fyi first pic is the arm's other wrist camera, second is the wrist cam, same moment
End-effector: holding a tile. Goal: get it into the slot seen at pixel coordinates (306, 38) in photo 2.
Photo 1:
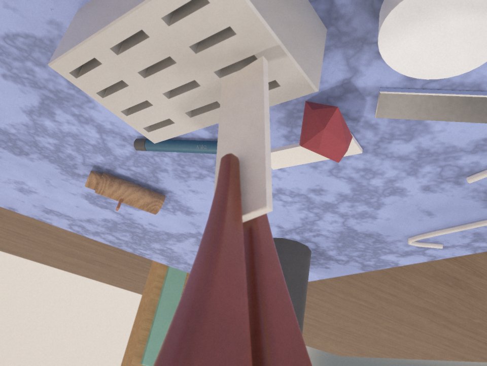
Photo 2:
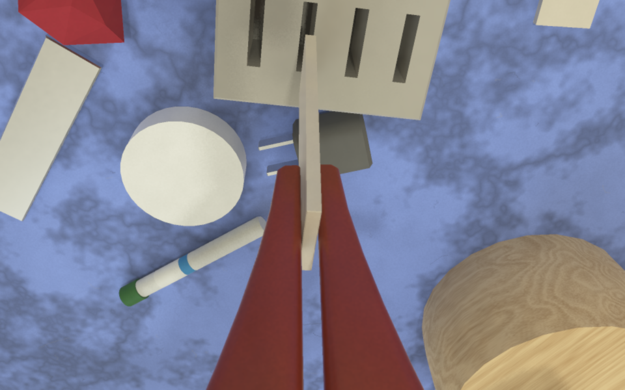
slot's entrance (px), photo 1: (236, 67)
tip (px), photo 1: (244, 71)
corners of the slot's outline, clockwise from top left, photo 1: (213, 71), (254, 54), (260, 61), (219, 78)
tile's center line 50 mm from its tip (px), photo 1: (242, 163)
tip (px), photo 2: (307, 65)
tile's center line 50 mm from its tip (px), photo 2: (308, 173)
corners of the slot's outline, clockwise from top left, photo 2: (303, 1), (317, 3), (309, 72), (295, 71)
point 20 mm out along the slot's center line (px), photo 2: (307, 59)
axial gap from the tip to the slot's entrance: 6.1 mm
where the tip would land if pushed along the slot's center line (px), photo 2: (307, 58)
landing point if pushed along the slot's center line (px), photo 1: (246, 60)

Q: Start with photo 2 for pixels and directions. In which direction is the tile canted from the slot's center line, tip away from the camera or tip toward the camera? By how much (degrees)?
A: toward, 13°

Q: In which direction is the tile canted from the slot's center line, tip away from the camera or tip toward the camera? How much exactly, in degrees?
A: toward, 13°

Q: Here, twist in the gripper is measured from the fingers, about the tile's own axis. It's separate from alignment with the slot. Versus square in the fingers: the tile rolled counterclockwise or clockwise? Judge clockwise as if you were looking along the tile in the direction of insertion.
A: clockwise

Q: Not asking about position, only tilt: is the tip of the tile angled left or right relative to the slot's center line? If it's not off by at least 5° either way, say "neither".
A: neither

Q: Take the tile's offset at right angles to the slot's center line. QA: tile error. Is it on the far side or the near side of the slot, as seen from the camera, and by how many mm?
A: Far side, 6.7 mm

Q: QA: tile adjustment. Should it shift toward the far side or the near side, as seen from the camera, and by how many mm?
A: Near side, 6.7 mm

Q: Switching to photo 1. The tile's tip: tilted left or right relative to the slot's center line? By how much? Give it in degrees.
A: left, 8°

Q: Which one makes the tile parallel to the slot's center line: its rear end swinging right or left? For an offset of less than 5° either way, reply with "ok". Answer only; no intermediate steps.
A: left
